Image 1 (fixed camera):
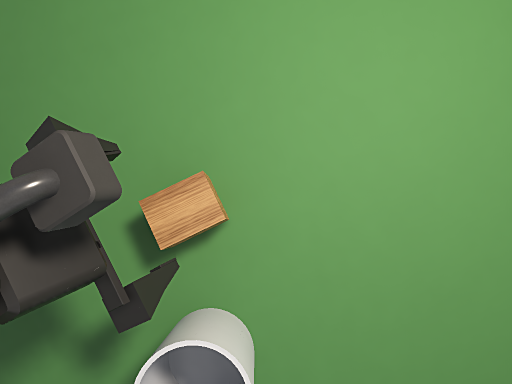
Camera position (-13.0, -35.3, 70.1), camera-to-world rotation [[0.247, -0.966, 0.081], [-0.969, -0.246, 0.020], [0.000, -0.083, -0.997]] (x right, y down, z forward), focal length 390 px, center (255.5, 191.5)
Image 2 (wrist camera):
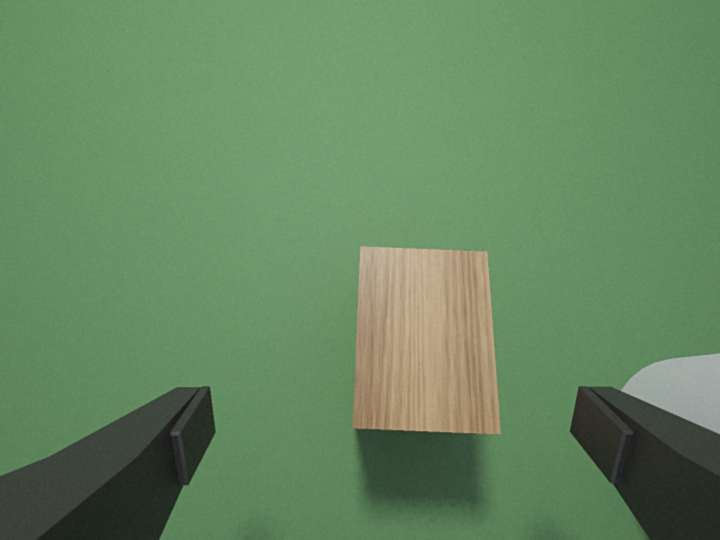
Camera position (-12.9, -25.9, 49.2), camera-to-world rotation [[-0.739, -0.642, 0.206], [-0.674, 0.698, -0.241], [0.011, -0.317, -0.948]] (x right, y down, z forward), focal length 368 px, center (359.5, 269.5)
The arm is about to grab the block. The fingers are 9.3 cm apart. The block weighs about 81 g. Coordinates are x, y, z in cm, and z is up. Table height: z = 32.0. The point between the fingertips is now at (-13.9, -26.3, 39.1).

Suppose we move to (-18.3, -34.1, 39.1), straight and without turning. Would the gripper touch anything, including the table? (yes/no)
yes
